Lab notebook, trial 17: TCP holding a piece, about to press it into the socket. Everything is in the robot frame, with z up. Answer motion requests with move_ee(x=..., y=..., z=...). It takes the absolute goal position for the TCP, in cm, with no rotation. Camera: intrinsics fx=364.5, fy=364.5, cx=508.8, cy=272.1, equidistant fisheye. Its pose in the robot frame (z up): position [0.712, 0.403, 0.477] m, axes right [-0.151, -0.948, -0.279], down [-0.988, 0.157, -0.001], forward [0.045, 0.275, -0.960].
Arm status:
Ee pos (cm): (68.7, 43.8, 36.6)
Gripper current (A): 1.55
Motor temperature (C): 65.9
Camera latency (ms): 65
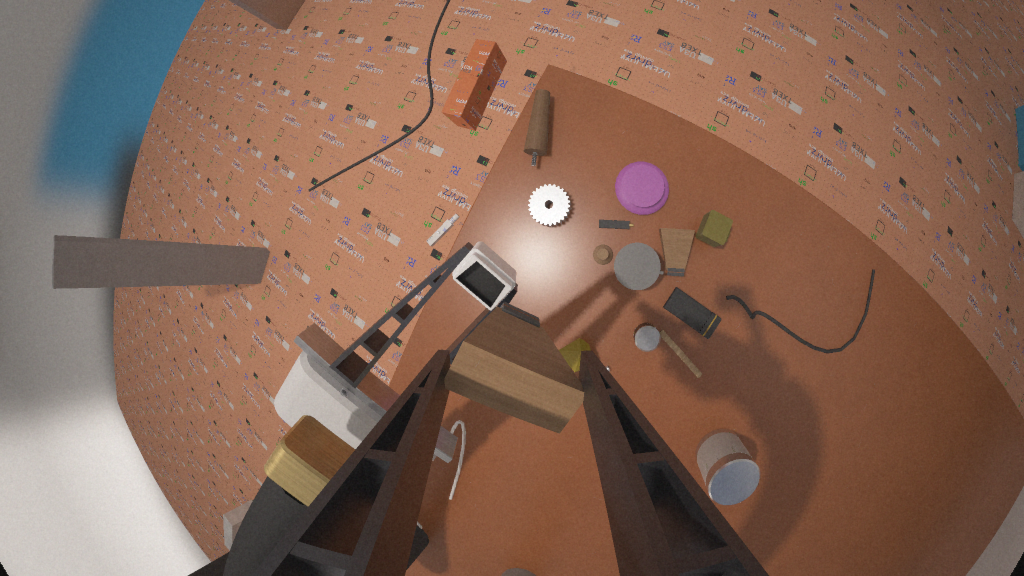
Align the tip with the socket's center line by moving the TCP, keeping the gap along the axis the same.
move_ee(x=70.3, y=44.9, z=37.3)
